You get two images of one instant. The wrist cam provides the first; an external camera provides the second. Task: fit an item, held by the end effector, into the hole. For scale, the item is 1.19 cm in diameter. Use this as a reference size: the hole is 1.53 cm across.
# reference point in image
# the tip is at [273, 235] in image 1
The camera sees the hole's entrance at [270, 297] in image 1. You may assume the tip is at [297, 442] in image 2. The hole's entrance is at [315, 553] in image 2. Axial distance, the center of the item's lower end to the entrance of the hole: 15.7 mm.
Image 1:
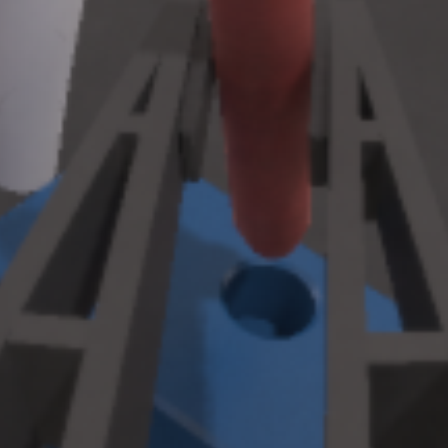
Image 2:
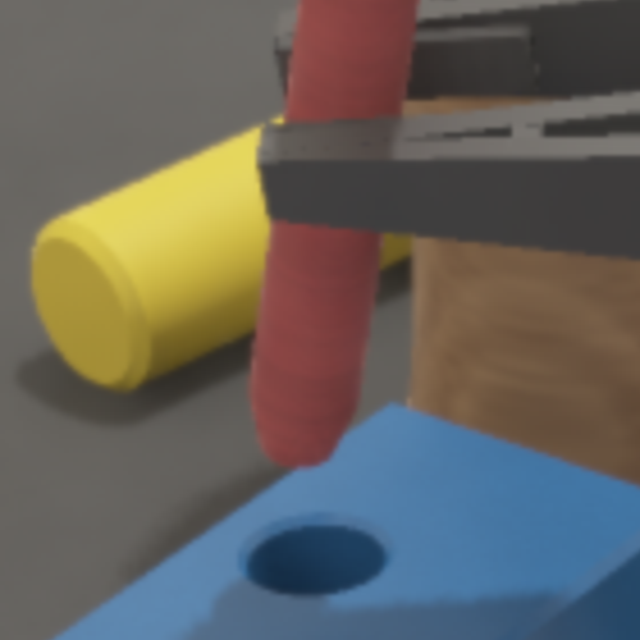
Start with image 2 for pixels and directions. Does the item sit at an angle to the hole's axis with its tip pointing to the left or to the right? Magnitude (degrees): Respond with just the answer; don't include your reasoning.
left, 10°

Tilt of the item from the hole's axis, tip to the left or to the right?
left

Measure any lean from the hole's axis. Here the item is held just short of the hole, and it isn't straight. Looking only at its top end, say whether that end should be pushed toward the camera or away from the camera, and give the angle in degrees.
Away from the camera, 13°

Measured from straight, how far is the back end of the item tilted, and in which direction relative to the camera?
13°, toward the camera

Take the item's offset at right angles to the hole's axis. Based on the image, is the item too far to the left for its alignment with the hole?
Yes

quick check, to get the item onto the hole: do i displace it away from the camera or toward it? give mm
away from the camera, 2.4 mm
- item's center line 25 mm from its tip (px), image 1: [268, 149]
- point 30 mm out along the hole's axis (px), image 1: [307, 179]
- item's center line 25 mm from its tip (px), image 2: [322, 266]
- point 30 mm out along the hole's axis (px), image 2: [293, 313]
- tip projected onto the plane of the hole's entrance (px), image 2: [309, 565]
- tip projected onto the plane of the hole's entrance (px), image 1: [256, 293]
